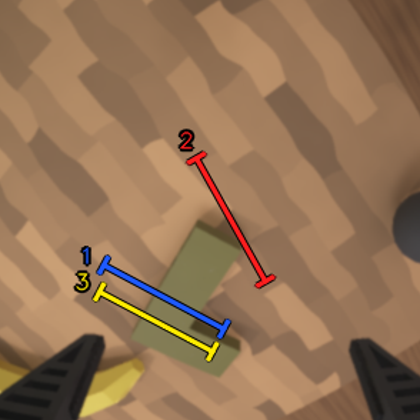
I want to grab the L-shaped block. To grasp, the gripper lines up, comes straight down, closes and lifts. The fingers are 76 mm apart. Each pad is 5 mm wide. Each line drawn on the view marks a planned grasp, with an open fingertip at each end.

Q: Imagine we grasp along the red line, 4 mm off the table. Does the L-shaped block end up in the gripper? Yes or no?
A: No
